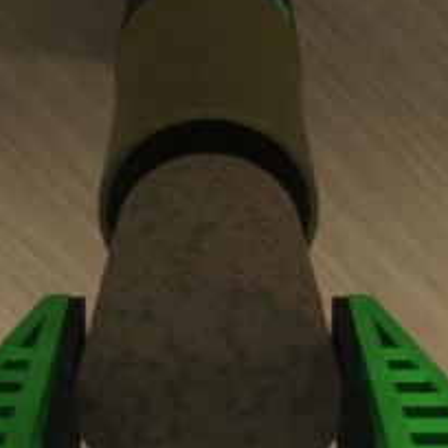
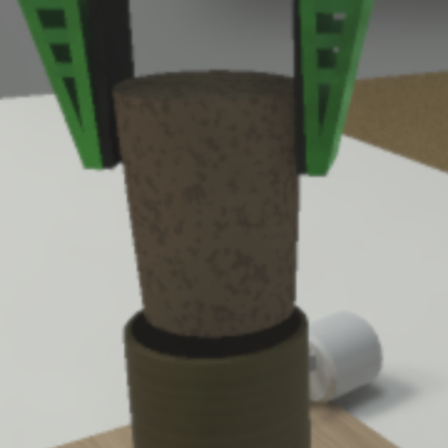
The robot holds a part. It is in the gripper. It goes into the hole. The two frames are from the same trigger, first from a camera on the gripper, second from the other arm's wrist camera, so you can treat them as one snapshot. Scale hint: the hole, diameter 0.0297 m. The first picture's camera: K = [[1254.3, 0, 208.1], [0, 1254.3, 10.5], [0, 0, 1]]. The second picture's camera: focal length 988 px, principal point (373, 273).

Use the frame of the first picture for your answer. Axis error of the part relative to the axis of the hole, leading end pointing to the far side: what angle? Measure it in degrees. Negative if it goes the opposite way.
0

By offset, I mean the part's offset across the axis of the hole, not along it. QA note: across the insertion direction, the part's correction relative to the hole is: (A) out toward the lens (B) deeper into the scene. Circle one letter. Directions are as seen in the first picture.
A

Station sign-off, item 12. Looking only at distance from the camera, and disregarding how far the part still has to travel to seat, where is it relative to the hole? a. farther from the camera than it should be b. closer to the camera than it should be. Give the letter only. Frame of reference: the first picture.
a
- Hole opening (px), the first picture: (208, 213)
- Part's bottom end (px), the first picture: (208, 238)
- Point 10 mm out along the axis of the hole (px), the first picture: (208, 246)
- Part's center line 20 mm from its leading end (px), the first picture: (208, 312)
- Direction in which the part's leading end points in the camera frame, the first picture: [0.00, -0.31, 0.95]
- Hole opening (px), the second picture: (216, 322)
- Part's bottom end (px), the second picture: (220, 306)
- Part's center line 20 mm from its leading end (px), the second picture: (214, 198)
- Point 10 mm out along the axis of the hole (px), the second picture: (214, 269)
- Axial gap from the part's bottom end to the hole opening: 1.8 mm
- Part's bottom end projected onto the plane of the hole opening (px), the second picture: (220, 315)
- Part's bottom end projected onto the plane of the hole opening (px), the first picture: (208, 232)

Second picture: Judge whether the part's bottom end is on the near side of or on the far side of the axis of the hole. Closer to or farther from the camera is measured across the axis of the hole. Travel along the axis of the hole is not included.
Far side

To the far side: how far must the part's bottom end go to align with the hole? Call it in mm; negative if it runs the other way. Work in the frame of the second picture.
-3.0
